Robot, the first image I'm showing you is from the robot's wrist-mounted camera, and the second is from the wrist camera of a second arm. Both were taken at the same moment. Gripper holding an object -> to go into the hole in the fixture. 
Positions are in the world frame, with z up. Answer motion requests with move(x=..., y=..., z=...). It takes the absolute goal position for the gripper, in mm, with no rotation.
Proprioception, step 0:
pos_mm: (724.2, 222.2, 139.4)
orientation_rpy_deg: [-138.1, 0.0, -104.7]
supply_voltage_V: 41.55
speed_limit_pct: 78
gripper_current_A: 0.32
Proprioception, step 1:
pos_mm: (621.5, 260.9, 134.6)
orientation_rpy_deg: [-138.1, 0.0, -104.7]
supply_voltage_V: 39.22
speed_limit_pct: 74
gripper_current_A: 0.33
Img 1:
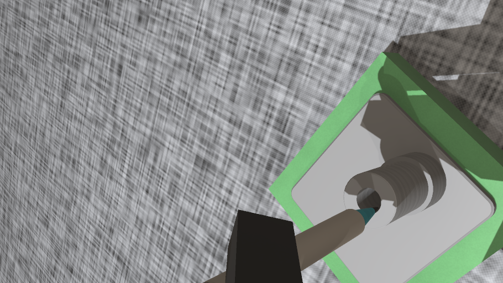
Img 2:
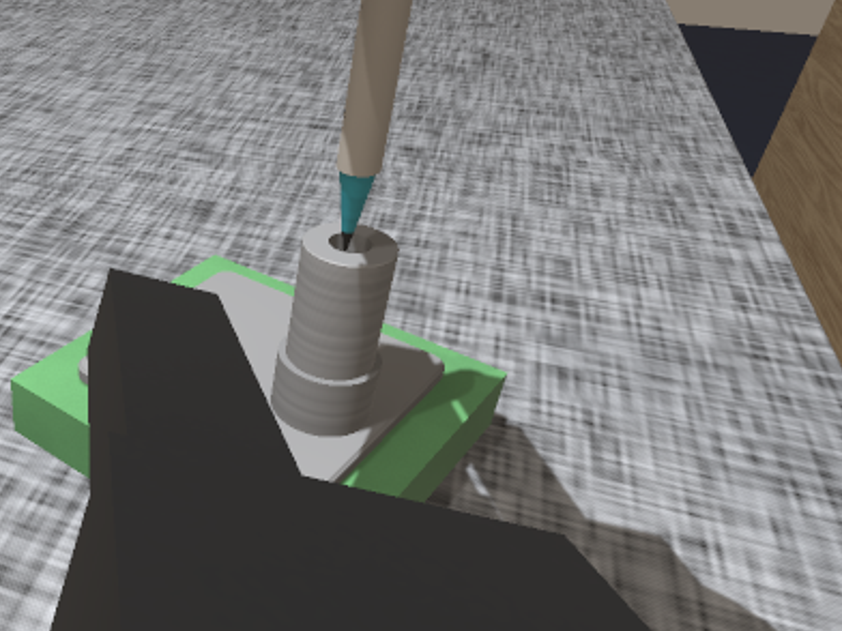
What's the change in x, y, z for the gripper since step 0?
(-102.7, 38.7, -4.8)
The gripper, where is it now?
(621.5, 260.9, 134.6)
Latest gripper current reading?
0.33 A
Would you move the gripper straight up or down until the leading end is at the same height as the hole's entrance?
move(x=621.5, y=260.9, z=134.4)
